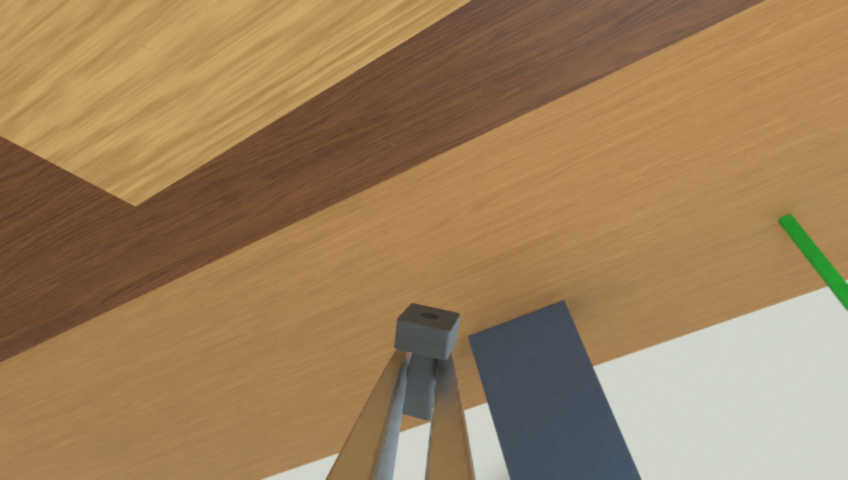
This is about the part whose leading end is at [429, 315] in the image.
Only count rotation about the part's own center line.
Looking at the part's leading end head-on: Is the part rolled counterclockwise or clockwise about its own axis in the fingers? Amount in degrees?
12.0° clockwise
